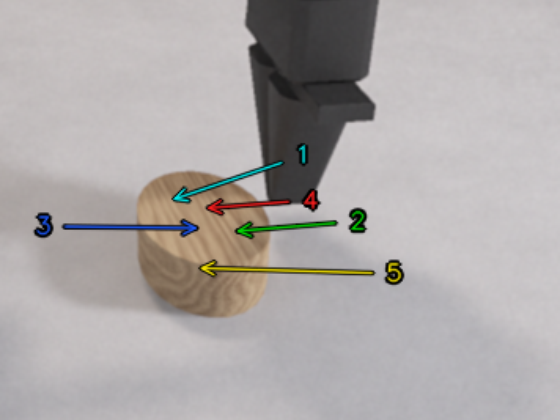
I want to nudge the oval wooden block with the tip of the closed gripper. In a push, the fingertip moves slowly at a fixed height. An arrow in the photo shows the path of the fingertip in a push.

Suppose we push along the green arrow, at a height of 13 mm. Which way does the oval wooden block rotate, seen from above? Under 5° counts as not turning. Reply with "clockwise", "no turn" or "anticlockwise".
no turn
